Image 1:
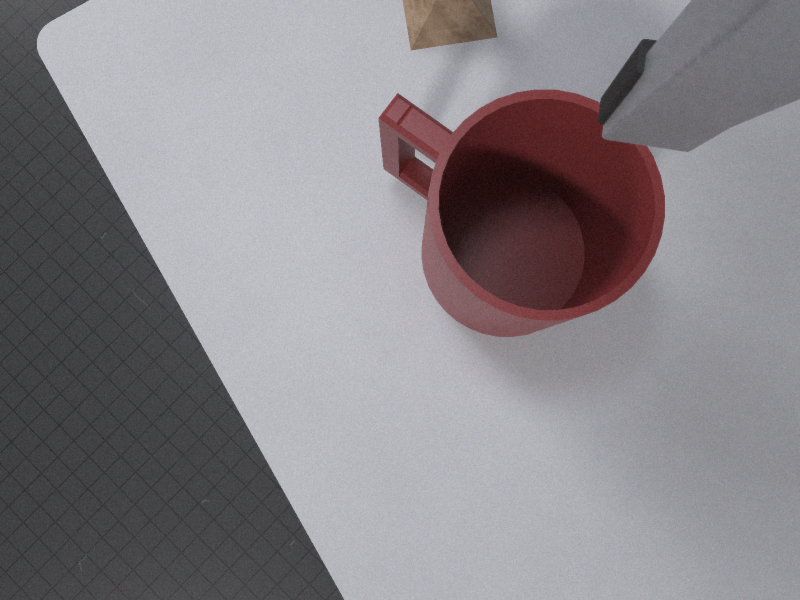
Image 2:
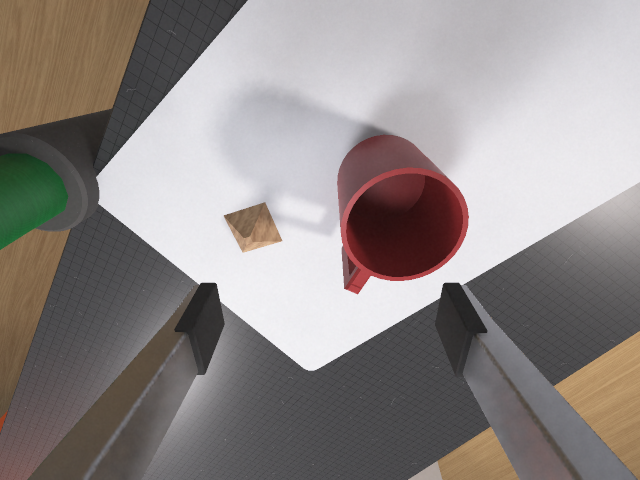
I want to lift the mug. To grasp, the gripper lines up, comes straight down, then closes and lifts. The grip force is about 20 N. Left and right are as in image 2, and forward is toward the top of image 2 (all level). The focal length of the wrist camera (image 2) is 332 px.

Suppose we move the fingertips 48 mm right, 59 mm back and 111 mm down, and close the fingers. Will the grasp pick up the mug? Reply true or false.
true

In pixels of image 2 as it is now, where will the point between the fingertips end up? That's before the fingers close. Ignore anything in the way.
(388, 273)

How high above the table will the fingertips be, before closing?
68 mm

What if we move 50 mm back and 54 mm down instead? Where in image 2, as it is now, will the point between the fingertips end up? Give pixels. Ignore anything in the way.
(327, 311)

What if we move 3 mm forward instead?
(329, 298)

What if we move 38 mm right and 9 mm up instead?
(426, 321)

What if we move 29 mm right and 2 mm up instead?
(399, 309)

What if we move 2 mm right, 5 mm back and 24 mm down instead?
(332, 279)

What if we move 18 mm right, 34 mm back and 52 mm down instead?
(357, 293)

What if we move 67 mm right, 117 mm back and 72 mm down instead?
(413, 364)
